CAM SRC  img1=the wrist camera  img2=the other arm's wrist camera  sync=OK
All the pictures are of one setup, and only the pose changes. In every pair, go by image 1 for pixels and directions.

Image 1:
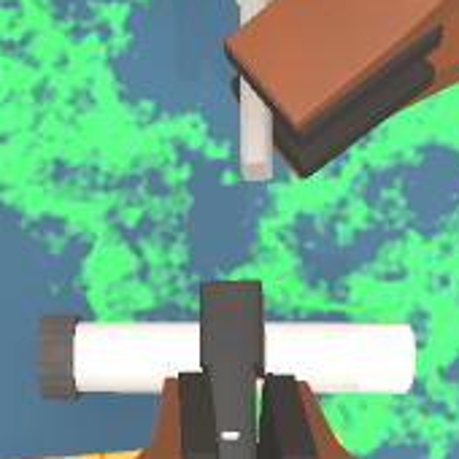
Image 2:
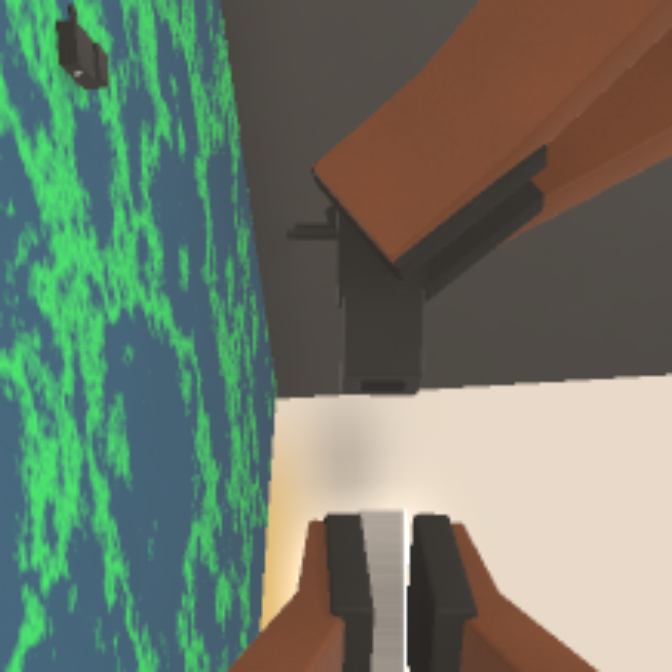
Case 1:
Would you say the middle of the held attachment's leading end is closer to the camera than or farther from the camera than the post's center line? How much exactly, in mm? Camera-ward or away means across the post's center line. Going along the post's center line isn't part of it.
0.0 mm
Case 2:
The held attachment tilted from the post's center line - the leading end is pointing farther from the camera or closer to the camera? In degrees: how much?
0 degrees
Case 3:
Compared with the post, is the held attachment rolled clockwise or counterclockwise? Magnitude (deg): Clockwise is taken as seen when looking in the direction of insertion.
1 degree clockwise
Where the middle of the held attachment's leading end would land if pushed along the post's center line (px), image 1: (232, 172)
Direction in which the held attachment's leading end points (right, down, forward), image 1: [0.01, -0.99, 0.14]

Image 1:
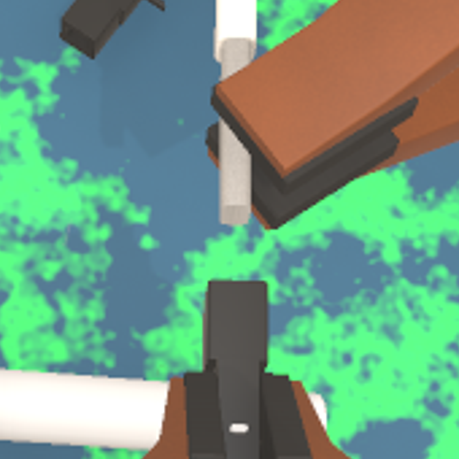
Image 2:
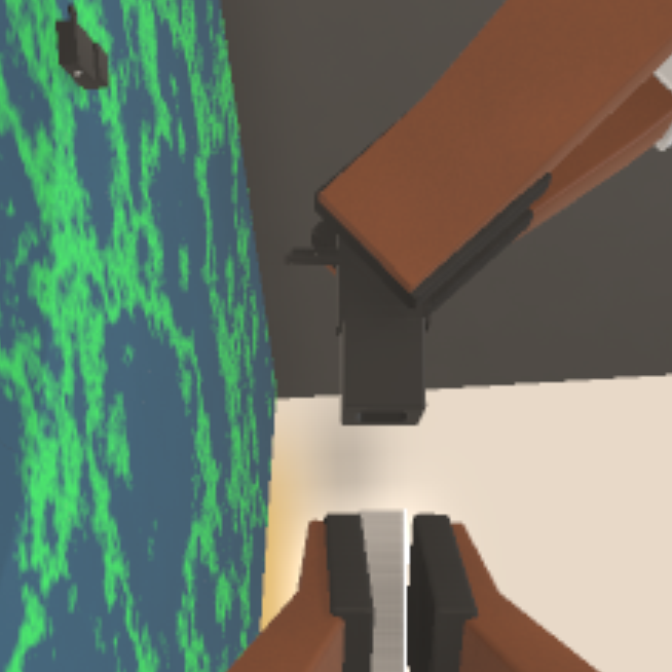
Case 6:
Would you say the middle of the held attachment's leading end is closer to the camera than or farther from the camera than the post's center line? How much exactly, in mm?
0.0 mm
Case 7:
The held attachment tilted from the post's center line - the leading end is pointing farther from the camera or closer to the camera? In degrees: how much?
0 degrees
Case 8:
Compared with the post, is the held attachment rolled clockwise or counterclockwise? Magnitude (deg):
0 degrees
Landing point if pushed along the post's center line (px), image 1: (235, 215)
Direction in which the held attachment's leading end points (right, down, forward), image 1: [0.02, -0.97, 0.24]

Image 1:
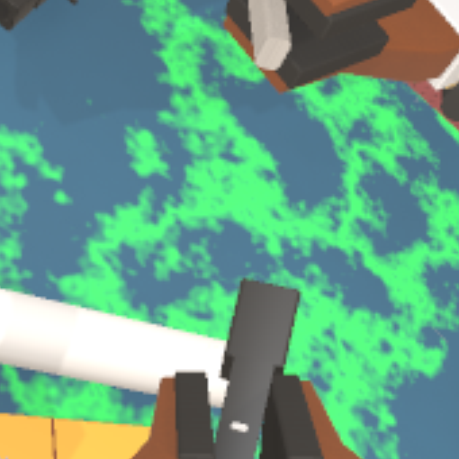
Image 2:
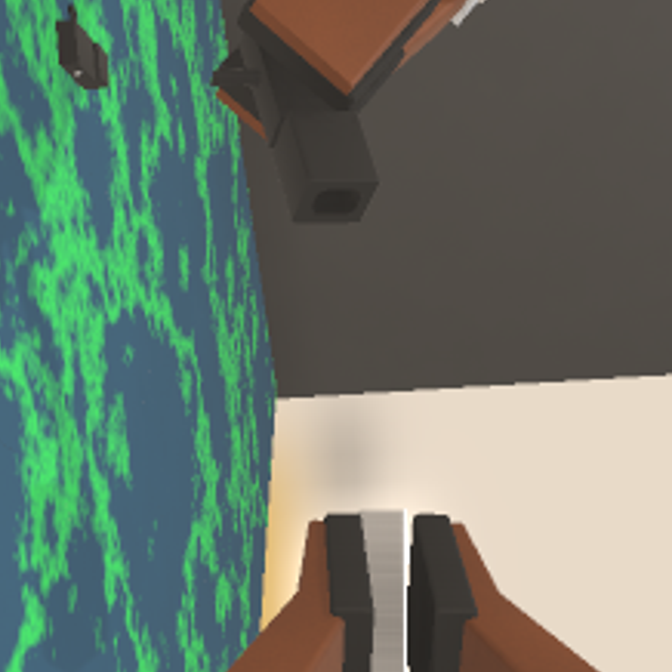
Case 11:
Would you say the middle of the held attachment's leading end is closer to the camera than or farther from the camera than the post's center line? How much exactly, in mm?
5.2 mm farther
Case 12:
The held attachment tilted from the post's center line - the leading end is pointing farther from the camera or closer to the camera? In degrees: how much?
7 degrees closer
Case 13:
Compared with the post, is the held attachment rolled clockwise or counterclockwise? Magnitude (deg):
18 degrees counterclockwise
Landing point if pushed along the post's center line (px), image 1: (244, 78)
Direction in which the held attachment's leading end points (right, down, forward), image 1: [0.23, -0.94, 0.25]

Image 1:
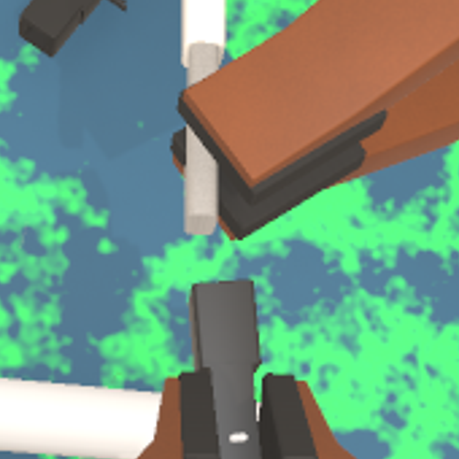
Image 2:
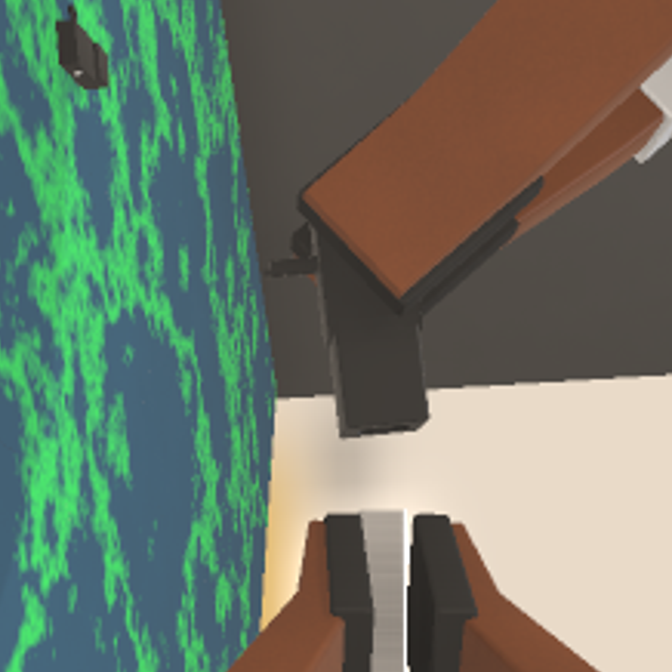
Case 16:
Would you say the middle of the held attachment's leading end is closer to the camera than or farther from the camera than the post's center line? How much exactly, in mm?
0.5 mm farther
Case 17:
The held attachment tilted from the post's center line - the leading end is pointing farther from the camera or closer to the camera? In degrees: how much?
8 degrees closer
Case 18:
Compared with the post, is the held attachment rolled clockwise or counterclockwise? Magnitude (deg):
3 degrees counterclockwise
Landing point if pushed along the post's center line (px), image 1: (220, 226)
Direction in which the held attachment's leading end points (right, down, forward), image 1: [-0.08, -0.99, 0.11]

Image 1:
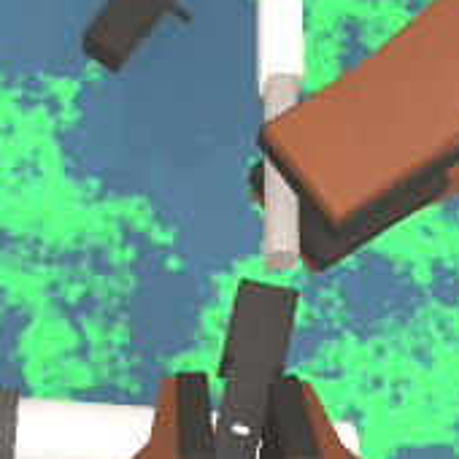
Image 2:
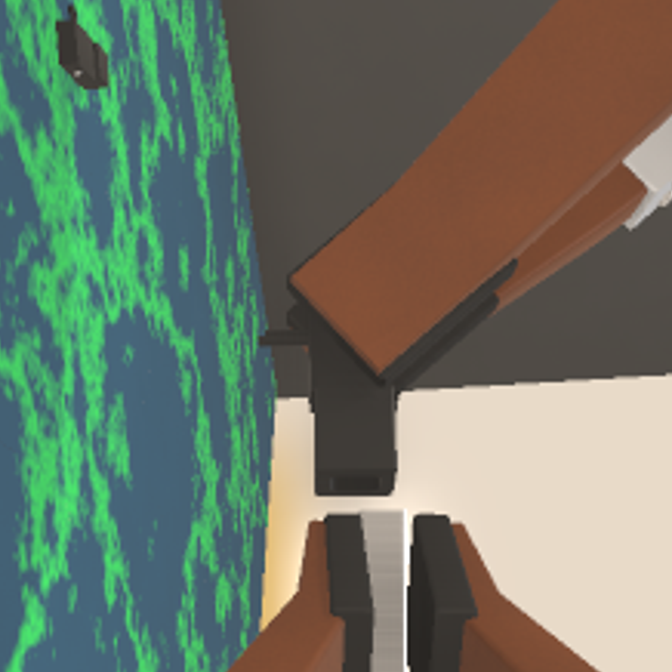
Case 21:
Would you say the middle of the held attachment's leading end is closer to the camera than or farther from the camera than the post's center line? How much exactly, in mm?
3.9 mm farther
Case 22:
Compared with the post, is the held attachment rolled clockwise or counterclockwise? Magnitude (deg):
1 degree clockwise
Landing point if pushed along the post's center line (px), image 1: (265, 269)
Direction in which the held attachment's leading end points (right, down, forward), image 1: [0.22, -0.95, 0.22]

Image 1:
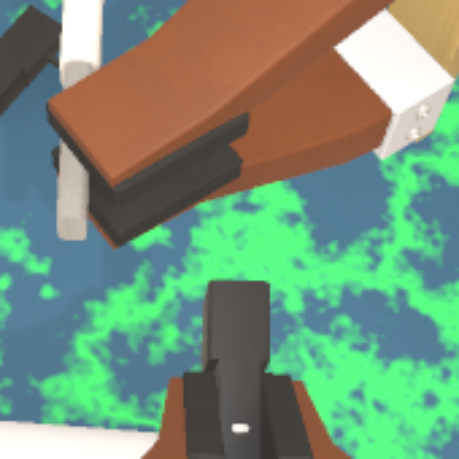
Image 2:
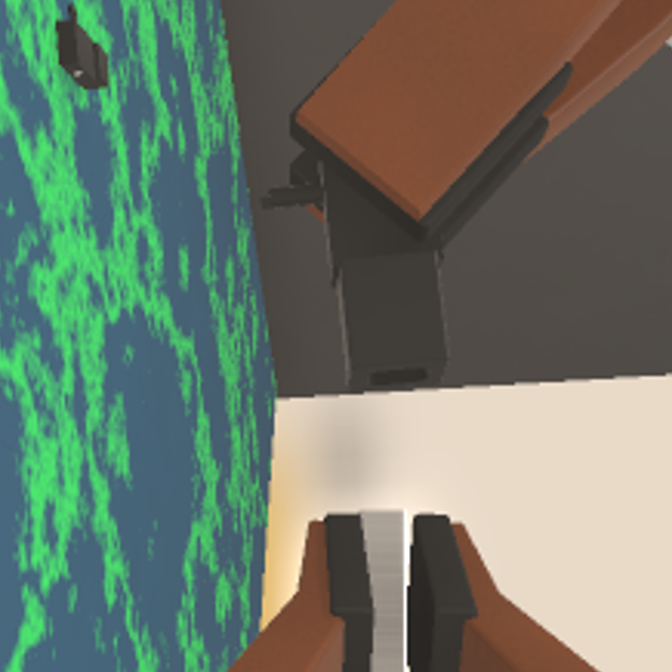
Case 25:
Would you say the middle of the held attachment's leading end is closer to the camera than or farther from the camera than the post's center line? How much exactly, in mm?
0.9 mm farther
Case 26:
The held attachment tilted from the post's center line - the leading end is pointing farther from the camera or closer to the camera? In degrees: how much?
6 degrees closer
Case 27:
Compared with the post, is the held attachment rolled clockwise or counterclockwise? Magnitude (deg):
2 degrees clockwise
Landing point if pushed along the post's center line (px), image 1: (234, 234)
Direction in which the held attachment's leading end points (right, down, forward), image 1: [0.02, -0.97, 0.24]
